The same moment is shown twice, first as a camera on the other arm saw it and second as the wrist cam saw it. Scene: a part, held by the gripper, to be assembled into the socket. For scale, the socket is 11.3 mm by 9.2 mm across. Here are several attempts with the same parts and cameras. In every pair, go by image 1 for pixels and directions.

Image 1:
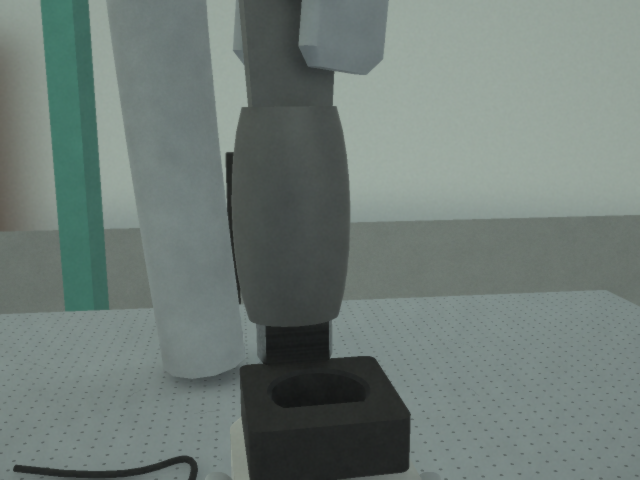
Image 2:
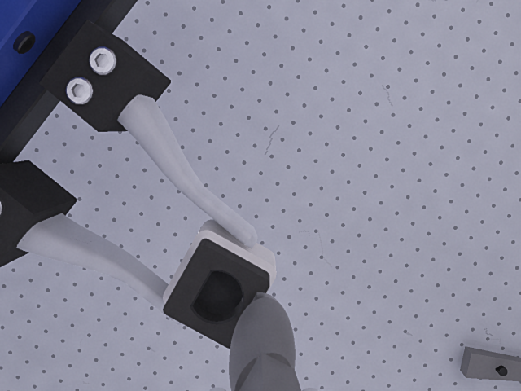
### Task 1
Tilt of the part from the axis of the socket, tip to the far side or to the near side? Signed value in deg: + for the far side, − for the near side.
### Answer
-2
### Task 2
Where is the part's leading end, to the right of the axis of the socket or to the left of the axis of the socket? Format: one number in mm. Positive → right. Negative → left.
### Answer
-2.9
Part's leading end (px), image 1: (294, 355)

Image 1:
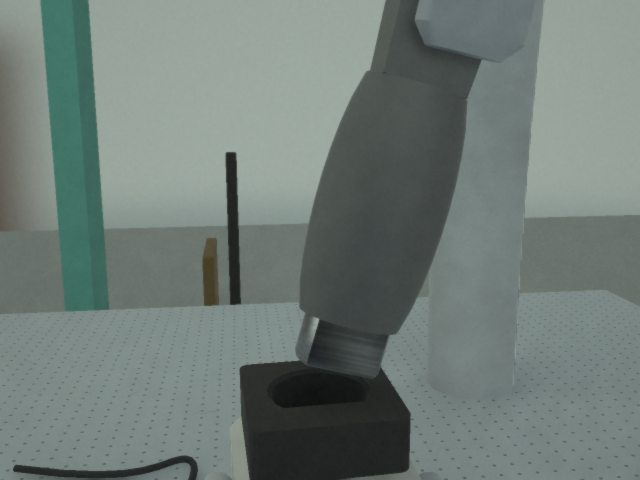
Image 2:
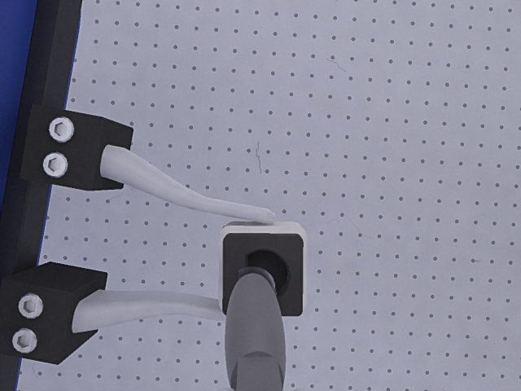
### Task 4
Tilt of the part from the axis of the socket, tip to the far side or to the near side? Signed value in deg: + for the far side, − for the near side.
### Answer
-6
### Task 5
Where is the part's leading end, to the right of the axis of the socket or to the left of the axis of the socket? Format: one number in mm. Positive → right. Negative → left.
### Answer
1.9
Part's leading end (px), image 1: (335, 364)

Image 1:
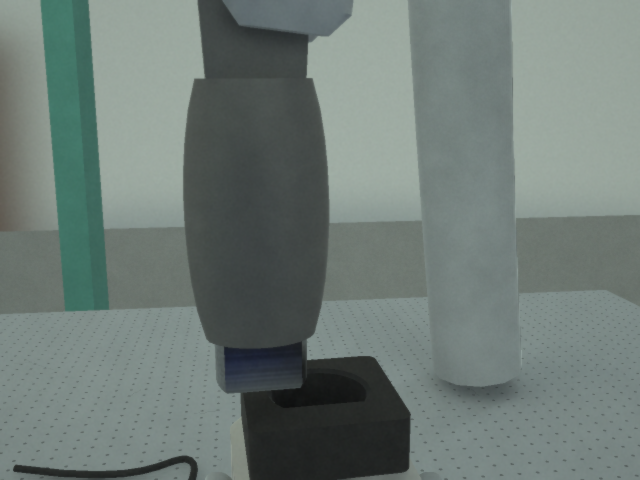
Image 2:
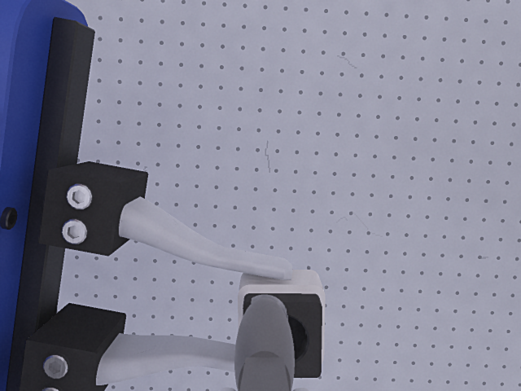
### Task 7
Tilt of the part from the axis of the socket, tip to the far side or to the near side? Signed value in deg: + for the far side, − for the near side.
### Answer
0
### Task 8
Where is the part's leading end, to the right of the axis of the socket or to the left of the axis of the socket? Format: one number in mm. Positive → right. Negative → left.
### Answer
-6.4
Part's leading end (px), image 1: (262, 380)

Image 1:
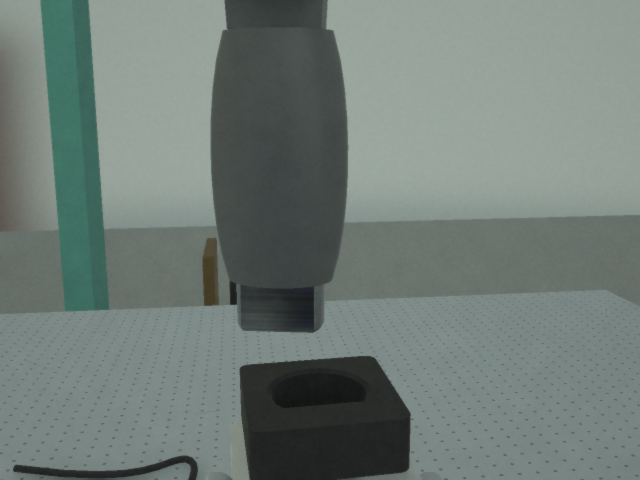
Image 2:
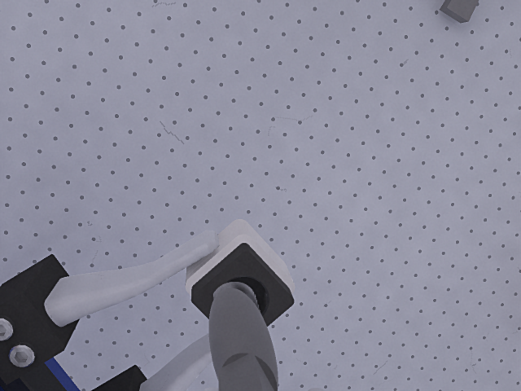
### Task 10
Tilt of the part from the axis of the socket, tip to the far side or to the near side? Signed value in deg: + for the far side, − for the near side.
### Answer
-1
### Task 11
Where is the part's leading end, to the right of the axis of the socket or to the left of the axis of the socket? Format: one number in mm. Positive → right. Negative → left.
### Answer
-4.3
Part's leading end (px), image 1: (281, 323)

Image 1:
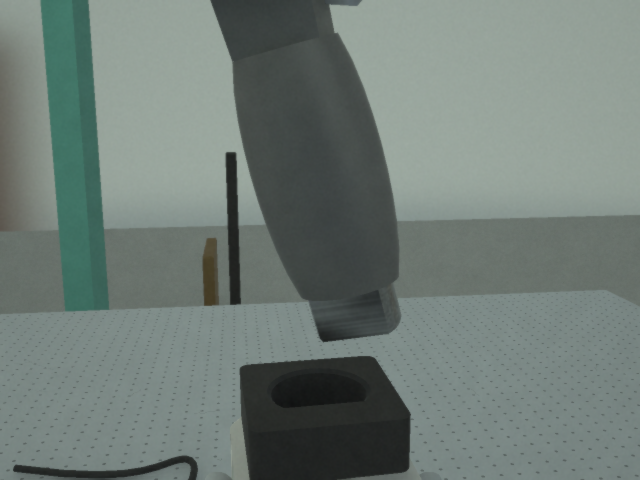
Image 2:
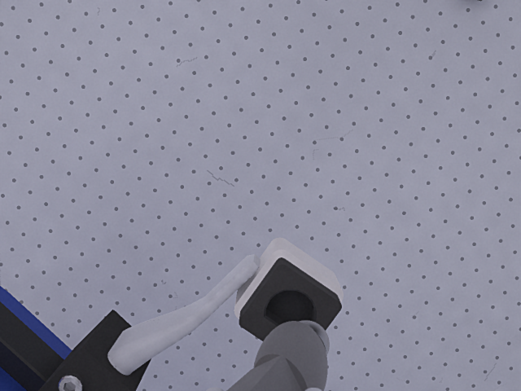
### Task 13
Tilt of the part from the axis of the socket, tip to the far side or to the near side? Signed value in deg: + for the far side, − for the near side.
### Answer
2
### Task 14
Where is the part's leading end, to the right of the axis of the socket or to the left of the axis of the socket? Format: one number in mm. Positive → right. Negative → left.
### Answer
4.8
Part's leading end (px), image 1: (360, 327)

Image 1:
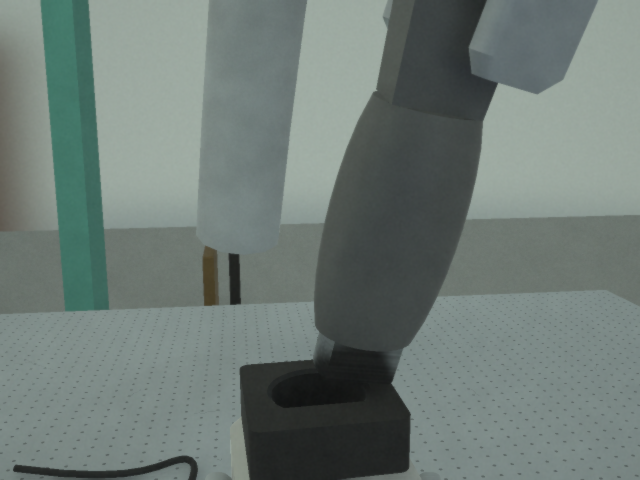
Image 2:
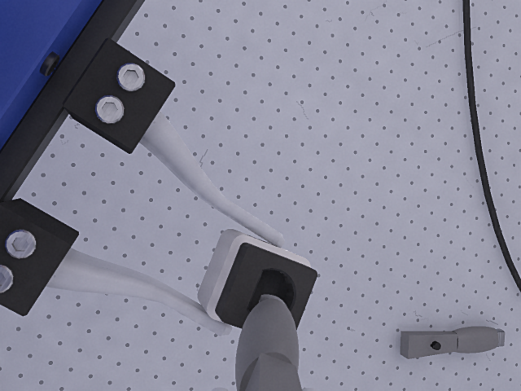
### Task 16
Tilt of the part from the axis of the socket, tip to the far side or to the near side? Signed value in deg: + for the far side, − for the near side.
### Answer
11
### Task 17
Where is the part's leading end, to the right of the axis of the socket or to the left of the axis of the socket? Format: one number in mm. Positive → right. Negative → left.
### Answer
4.0
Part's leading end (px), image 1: (352, 368)
